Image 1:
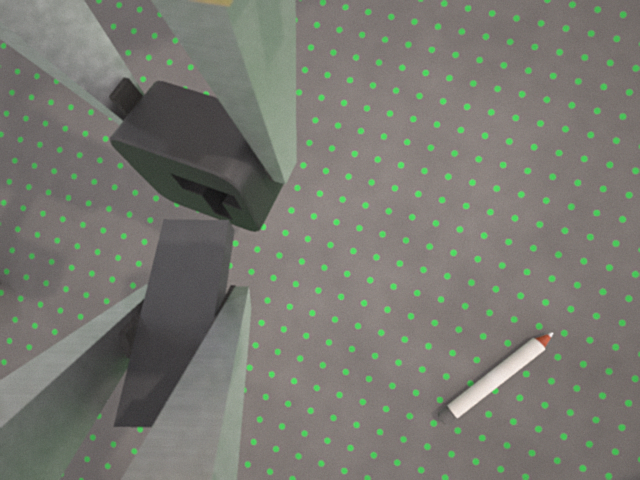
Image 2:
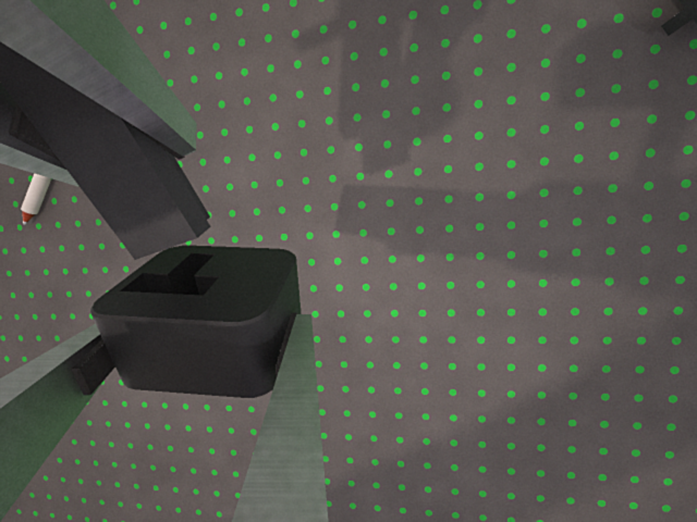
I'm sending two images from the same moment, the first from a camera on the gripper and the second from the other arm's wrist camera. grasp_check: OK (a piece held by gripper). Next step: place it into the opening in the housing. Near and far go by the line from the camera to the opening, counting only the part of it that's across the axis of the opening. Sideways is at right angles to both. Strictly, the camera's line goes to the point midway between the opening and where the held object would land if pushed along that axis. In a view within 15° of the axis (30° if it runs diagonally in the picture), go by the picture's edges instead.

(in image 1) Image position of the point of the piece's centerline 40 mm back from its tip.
[186, 350]
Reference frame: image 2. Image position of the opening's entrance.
[184, 271]
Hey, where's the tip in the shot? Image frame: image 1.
[207, 232]
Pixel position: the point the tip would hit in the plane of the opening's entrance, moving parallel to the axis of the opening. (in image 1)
[220, 210]
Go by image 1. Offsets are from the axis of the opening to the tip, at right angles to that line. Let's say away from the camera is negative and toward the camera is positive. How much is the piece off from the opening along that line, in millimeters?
-5.0 mm
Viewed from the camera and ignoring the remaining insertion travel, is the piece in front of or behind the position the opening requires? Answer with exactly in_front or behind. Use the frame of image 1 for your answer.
behind
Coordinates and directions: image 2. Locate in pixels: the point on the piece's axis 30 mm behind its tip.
[121, 133]
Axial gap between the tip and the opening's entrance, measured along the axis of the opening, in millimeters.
9.8 mm
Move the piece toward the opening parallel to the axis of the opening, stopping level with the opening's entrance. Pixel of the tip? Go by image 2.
[193, 261]
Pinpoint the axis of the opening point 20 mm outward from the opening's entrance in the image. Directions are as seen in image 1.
[184, 251]
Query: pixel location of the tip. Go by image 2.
[185, 233]
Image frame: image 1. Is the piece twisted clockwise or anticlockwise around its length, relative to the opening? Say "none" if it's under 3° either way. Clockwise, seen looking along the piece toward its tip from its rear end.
none
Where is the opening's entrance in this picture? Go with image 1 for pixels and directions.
[214, 202]
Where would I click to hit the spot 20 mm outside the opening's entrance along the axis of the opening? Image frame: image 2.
[166, 207]
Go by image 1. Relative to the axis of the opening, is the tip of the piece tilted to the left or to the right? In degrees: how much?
Left, 17°
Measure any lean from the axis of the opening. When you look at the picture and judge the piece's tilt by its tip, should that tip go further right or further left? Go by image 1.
The tip should go further right.
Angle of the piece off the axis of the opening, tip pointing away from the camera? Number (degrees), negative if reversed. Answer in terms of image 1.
+11
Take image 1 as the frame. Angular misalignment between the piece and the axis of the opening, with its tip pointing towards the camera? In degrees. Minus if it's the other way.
-11
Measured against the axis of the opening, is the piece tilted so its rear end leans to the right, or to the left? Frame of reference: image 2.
Left
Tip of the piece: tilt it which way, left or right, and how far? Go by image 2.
17° to the left
